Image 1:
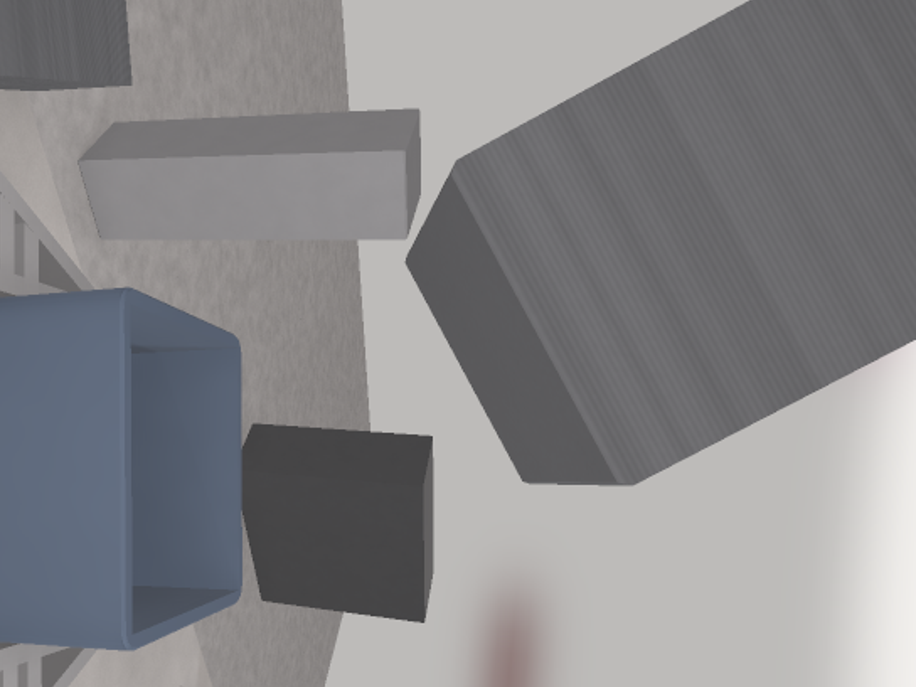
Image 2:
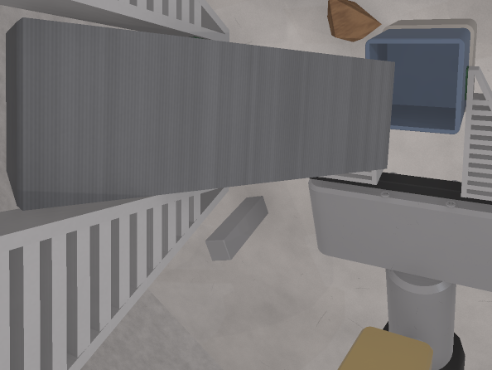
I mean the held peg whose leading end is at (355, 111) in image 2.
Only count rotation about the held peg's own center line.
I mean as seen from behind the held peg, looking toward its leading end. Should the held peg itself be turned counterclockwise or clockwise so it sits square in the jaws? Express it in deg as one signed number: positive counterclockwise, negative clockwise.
5

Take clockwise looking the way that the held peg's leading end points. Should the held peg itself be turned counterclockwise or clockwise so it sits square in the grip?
Counterclockwise
